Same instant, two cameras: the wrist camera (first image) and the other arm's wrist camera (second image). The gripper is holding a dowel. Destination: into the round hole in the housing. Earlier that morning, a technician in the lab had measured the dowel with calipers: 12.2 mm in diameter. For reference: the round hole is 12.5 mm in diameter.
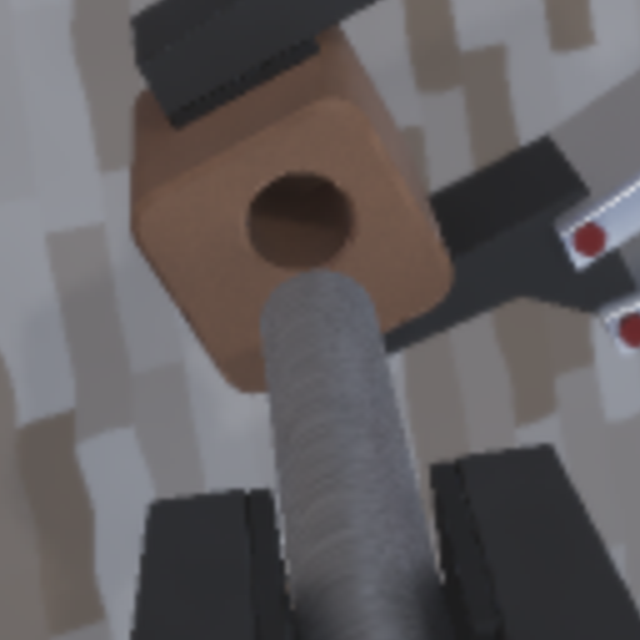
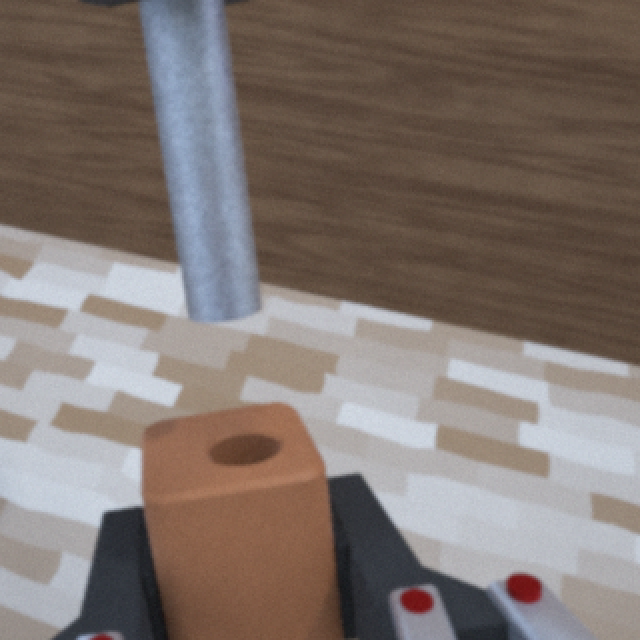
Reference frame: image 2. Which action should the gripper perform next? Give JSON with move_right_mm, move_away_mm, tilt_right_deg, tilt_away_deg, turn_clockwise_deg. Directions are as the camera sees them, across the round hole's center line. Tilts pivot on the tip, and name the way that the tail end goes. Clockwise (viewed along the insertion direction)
{"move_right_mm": -0.1, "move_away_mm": 0.1, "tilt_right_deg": 0, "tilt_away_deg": 0, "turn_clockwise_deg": 0}
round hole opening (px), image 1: (299, 224)
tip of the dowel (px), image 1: (318, 322)
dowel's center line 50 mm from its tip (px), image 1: (371, 624)
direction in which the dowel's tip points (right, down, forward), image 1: [-0.04, -0.37, 0.93]
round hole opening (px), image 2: (243, 446)
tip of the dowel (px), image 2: (224, 311)
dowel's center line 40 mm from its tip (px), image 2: (188, 51)
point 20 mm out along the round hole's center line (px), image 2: (228, 338)
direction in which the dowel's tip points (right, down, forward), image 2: [0.15, 0.94, 0.30]
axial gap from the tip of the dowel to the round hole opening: 24.7 mm
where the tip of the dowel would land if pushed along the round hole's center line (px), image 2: (244, 446)
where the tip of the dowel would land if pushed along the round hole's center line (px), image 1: (299, 224)
